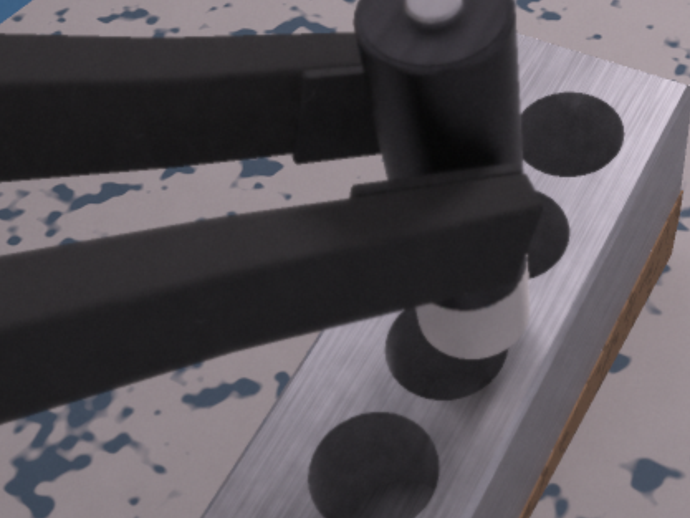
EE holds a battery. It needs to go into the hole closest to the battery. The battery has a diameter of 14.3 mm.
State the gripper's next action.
Shift the battery 4.3 mm left and 1.0 mm closer to the camera. Then slide it straight in.
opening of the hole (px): (446, 345)
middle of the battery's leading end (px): (474, 311)
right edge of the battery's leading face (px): (528, 301)
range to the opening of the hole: 14.0 cm
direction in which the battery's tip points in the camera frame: [0.04, 0.52, 0.86]
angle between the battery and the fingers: 73 degrees
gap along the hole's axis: 5.3 mm
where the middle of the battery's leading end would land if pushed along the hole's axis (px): (477, 332)
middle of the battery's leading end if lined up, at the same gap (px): (442, 324)
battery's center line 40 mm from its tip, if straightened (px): (438, 93)
